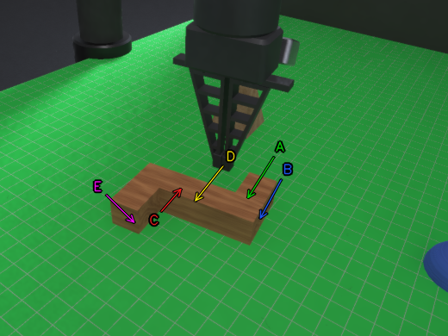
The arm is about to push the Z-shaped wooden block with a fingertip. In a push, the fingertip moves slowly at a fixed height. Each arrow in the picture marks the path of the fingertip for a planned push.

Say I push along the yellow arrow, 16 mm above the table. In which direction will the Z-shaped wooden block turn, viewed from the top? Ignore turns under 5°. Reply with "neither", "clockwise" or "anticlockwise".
neither
